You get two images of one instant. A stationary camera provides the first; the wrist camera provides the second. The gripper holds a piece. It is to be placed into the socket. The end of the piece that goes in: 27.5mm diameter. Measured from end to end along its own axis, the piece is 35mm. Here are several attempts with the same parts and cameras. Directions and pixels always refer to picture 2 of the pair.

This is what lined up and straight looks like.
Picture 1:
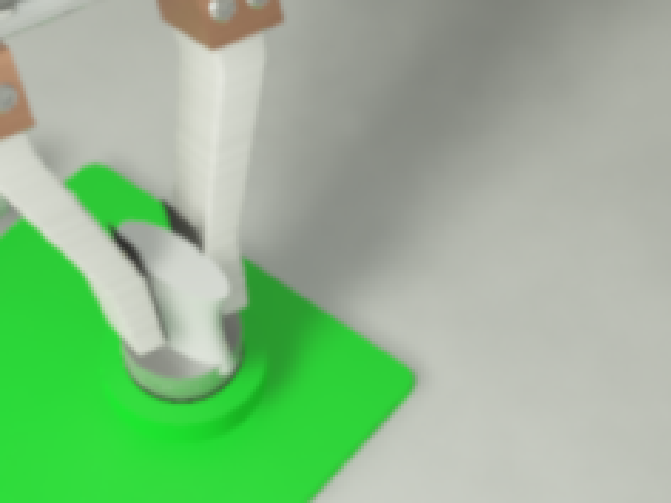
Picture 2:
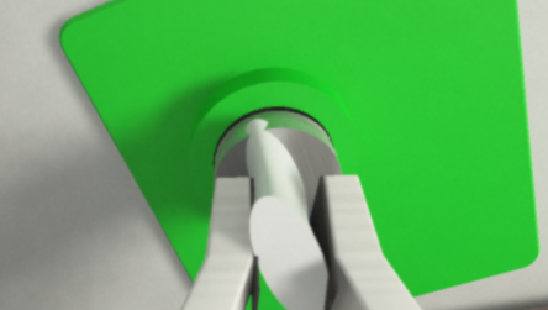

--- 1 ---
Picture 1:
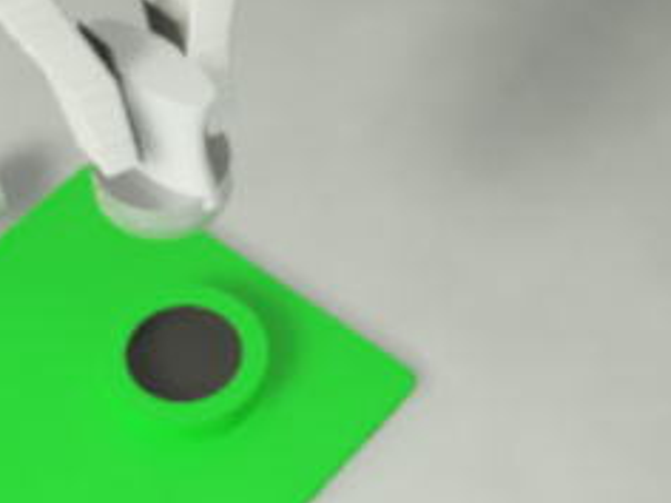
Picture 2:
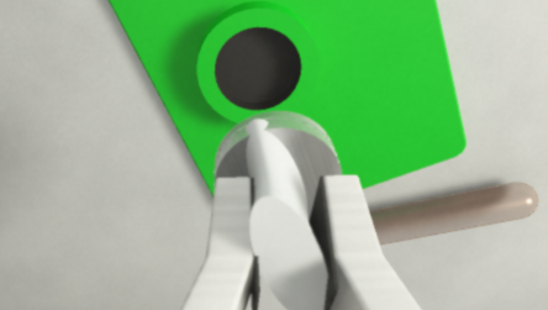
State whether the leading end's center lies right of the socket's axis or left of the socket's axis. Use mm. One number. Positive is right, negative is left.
0.0
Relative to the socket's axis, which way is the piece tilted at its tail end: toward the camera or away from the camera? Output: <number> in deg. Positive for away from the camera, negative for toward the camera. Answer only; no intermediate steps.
+0.1
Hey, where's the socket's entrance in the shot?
(257, 70)
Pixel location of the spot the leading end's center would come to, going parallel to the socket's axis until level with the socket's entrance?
(257, 69)

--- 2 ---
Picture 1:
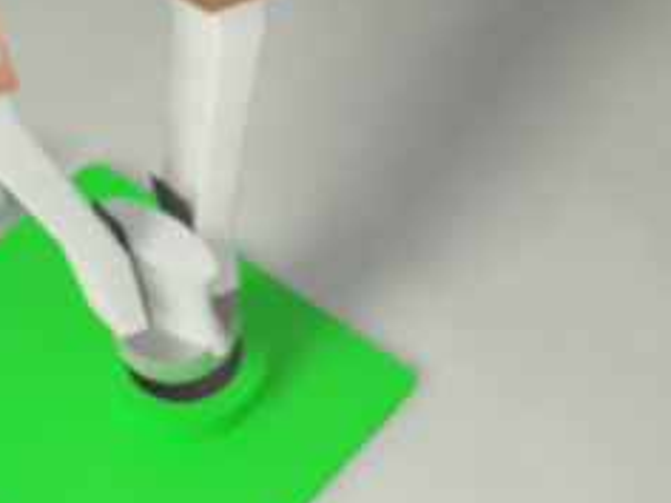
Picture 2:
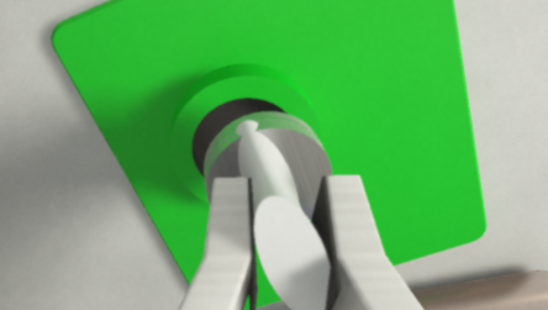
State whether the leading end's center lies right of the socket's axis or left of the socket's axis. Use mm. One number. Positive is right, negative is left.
+3.3
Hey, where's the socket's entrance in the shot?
(245, 148)
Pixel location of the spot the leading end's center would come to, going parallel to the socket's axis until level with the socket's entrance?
(255, 132)

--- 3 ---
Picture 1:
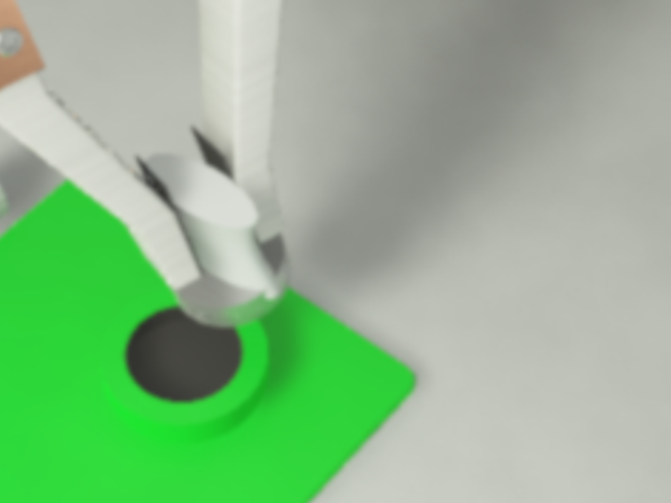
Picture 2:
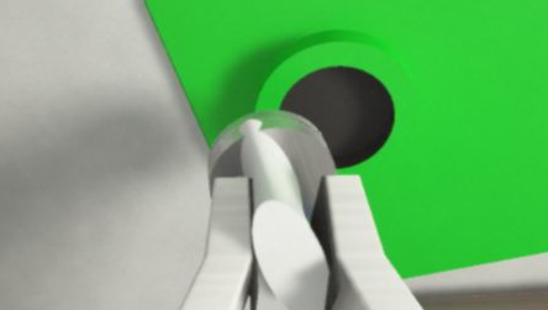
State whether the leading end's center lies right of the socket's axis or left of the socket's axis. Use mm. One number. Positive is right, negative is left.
-16.2
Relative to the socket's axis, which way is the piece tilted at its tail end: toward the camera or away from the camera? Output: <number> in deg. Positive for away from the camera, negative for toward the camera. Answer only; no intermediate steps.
+1.1
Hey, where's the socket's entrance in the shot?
(335, 120)
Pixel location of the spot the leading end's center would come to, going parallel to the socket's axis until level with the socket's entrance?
(269, 132)

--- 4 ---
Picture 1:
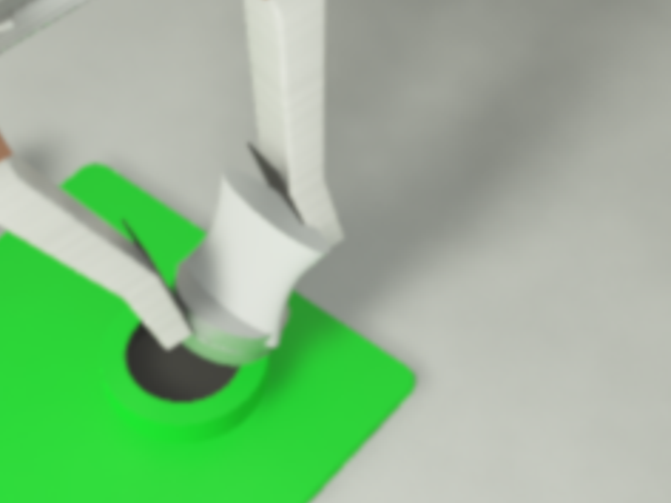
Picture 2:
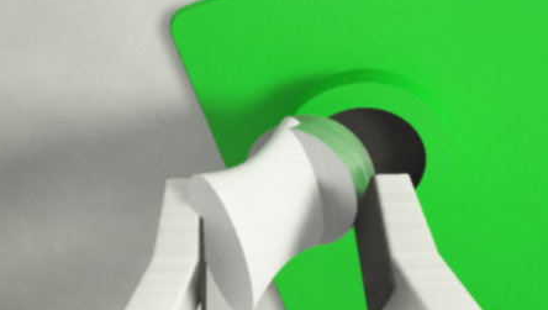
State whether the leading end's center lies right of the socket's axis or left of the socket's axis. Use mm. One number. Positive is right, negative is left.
-9.0
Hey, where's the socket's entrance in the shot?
(361, 163)
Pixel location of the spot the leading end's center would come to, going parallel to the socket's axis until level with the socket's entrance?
(322, 156)

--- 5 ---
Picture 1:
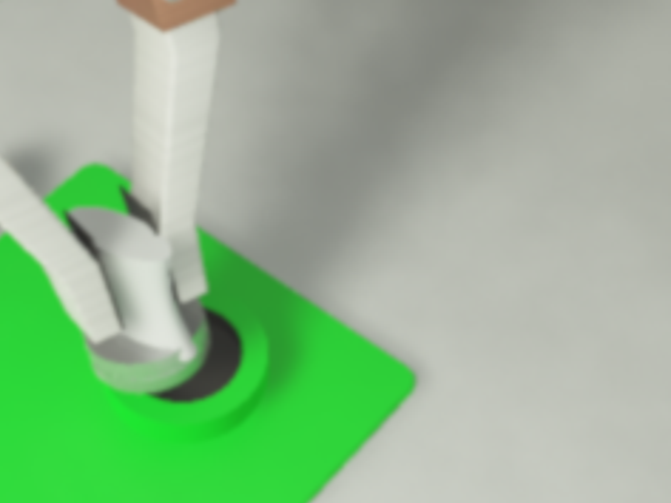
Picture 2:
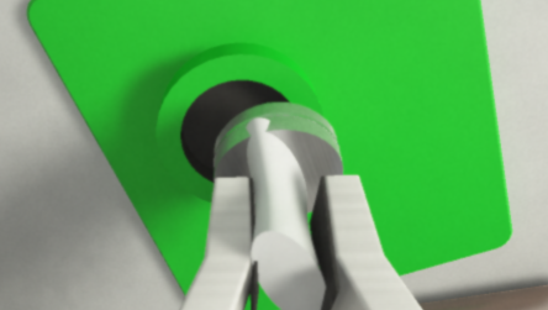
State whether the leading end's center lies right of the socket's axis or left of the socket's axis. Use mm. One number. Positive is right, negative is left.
+7.4
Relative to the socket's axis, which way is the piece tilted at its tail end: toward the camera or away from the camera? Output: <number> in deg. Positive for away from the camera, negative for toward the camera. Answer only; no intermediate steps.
+15.0
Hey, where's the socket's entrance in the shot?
(240, 137)
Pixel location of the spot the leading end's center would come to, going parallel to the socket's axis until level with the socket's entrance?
(272, 138)
